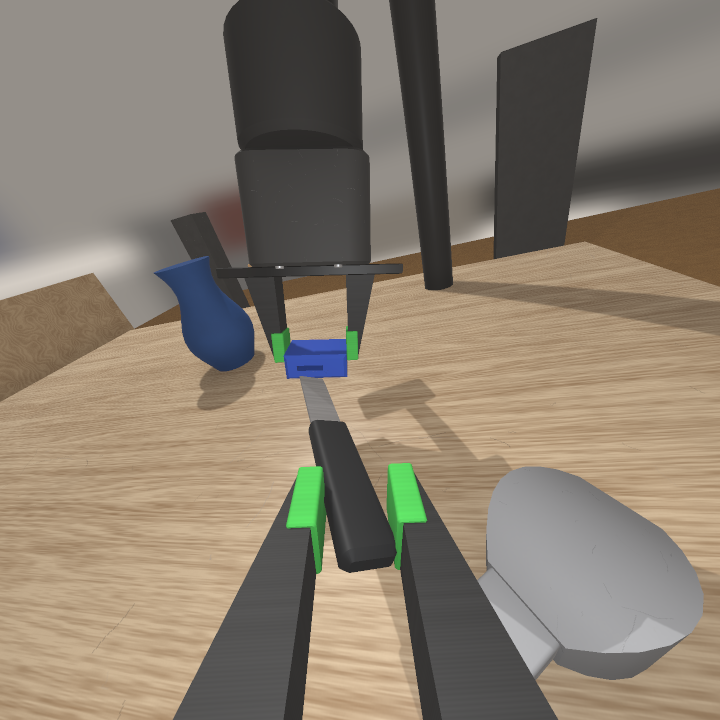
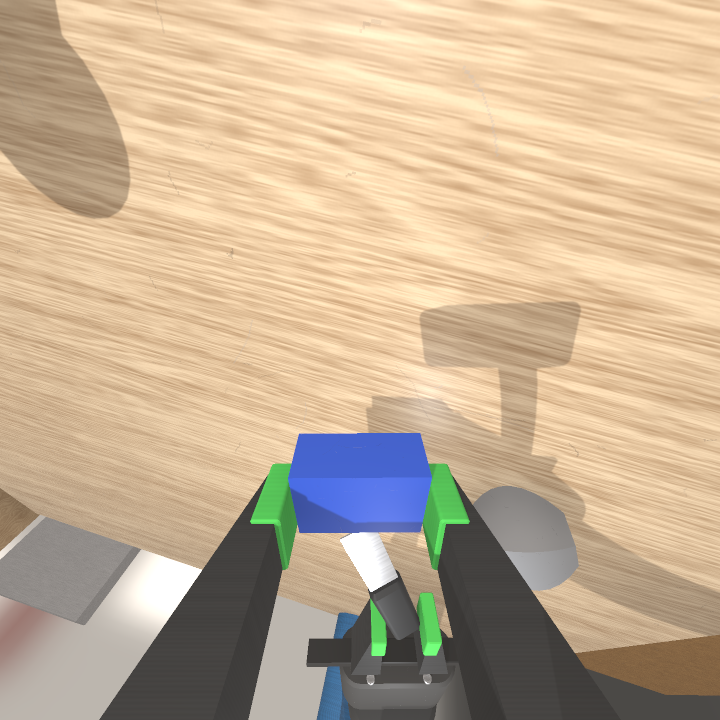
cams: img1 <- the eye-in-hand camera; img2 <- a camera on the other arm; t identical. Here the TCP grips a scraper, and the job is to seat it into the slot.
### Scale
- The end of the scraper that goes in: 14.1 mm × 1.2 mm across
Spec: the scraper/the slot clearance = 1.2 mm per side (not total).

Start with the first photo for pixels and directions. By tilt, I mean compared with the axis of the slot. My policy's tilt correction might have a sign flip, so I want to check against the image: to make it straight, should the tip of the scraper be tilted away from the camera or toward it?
The tip should be tilted toward the camera.
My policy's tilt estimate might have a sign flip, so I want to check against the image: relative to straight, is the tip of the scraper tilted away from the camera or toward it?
The tip is tilted away from the camera.
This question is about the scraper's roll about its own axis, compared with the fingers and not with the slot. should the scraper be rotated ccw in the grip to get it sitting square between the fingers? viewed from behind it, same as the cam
yes
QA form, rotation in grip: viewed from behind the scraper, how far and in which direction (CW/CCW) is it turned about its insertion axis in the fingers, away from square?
18.3° CW
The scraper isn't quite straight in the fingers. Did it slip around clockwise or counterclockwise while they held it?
It slipped around clockwise, 18.3 degrees.
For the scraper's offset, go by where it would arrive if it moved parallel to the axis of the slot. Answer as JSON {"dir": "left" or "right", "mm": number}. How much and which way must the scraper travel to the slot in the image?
{"dir": "left", "mm": 2.4}
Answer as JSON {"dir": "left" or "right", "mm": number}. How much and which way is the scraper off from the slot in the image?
{"dir": "right", "mm": 2.4}
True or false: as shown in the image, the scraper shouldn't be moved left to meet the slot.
False
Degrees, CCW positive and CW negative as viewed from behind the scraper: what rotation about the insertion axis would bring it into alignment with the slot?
18.3°
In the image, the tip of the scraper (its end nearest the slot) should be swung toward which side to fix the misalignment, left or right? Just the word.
right
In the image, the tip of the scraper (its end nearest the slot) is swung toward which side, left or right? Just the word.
left
